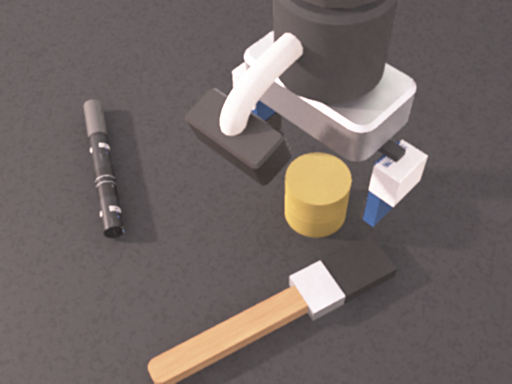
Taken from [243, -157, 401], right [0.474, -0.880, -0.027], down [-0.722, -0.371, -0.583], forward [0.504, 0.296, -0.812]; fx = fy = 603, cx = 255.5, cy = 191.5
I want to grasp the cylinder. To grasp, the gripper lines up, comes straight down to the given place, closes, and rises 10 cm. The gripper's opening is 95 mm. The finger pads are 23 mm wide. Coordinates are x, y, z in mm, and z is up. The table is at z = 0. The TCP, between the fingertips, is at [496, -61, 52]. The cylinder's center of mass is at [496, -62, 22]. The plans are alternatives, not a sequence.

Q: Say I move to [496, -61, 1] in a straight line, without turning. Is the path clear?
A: No.

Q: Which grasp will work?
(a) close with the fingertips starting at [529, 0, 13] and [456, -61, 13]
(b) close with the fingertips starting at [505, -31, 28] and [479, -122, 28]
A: (b)

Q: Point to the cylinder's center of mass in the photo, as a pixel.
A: [316, 195]
